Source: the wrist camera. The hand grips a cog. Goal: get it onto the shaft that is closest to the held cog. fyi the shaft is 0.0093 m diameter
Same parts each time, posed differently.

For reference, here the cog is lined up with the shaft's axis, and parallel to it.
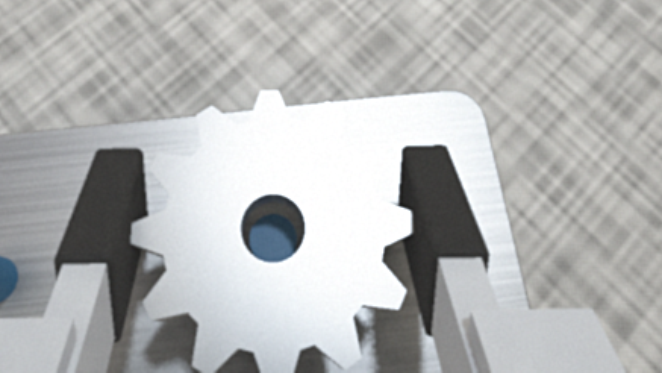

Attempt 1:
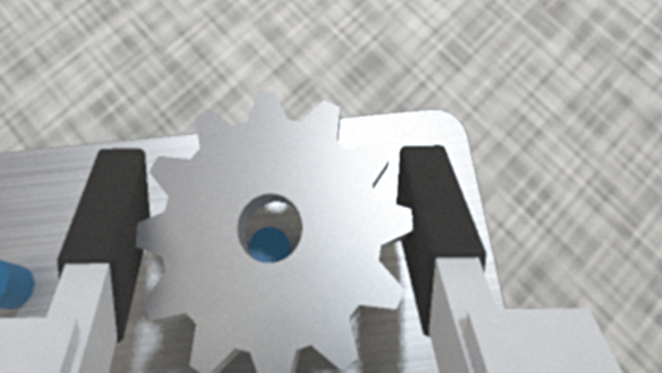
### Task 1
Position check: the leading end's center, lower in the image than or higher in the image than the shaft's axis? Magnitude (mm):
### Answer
1 mm higher
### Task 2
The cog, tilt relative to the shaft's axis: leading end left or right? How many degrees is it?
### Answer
6.6 degrees right

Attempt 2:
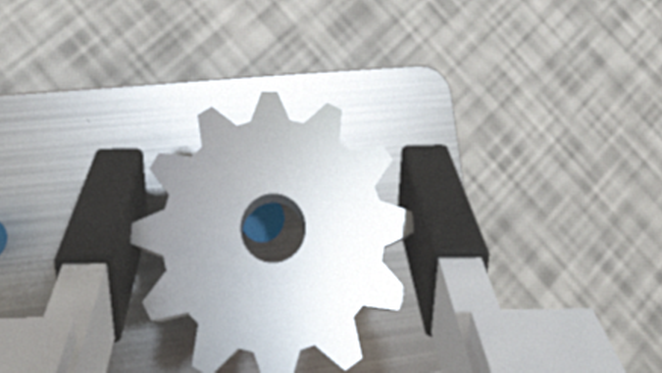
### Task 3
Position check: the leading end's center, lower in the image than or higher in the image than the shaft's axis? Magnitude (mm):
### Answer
2 mm lower
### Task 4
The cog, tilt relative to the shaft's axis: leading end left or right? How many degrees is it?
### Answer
8.1 degrees right

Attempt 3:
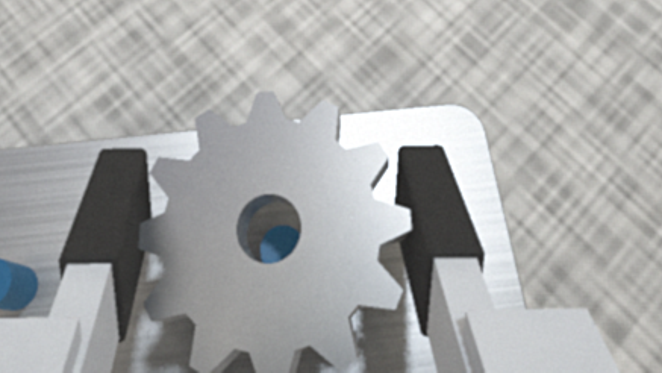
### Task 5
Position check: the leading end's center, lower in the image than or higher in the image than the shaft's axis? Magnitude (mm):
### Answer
1 mm higher
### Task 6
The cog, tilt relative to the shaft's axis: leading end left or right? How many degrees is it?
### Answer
8.7 degrees right

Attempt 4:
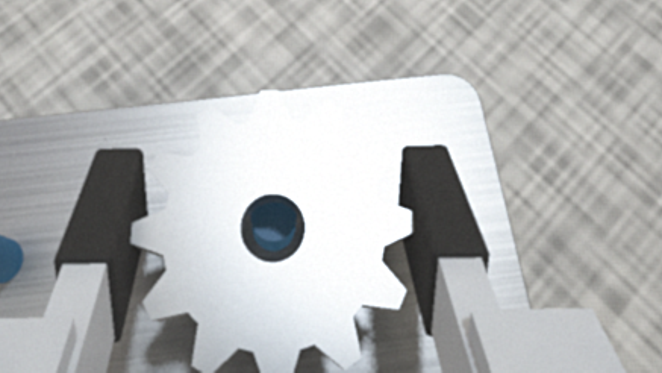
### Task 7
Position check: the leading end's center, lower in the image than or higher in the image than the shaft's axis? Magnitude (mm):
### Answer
4 mm lower
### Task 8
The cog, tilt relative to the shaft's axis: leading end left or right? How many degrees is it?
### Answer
0.3 degrees right

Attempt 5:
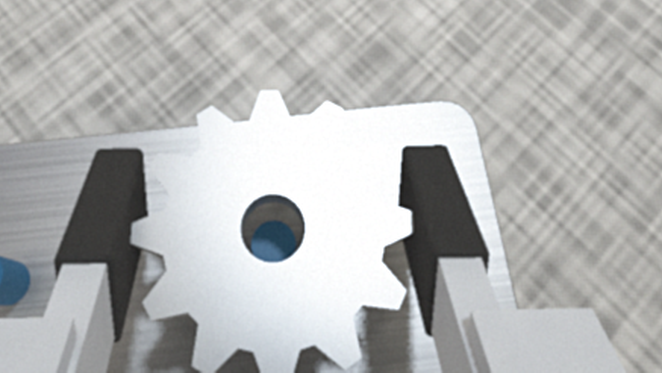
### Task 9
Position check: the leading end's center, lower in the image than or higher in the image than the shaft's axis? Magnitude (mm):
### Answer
0 mm
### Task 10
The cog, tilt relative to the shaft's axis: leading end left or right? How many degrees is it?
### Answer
0.2 degrees right

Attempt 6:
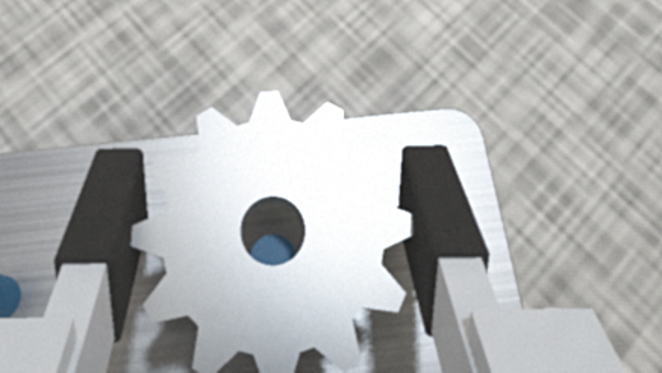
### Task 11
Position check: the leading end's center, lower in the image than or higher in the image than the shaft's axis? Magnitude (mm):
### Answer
3 mm higher
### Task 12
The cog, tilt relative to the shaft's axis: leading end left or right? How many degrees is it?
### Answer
0.4 degrees right
